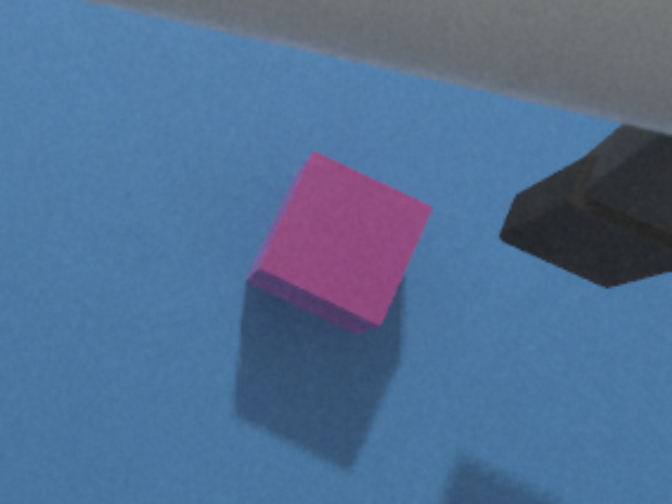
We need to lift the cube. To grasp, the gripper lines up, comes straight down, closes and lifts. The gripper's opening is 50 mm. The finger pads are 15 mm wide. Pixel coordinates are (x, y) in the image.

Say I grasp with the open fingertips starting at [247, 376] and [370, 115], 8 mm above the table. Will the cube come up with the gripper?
Yes
